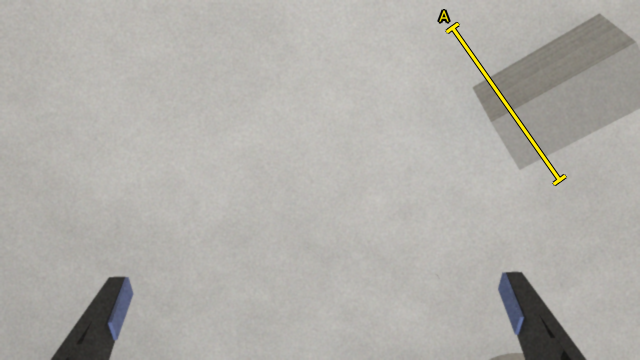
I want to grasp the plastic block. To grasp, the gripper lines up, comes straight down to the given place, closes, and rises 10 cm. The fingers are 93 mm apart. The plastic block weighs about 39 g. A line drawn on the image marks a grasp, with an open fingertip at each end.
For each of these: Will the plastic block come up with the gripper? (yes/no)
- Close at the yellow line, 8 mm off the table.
yes
